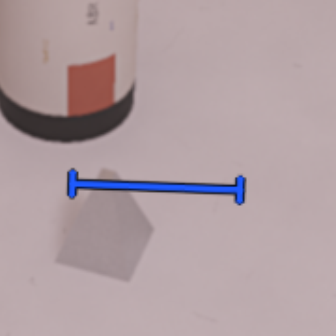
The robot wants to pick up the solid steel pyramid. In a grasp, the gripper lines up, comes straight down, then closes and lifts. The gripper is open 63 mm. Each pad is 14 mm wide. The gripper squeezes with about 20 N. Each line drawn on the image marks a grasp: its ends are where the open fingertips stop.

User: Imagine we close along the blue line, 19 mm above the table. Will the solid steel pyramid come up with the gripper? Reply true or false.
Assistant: false
